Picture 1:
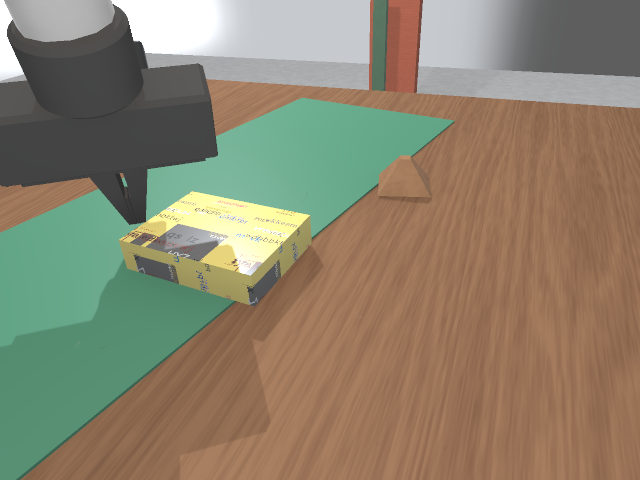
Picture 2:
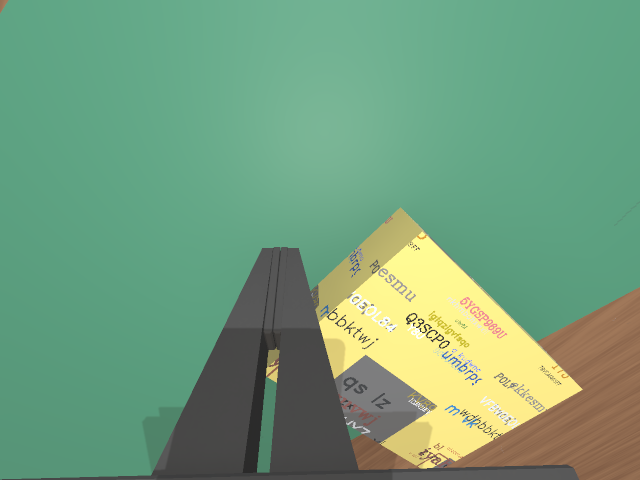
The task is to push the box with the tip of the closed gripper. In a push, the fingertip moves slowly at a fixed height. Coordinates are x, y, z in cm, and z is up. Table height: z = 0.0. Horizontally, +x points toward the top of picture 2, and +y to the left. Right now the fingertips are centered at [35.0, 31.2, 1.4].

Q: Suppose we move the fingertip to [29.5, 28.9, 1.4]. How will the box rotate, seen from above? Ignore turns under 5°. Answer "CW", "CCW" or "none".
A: CCW
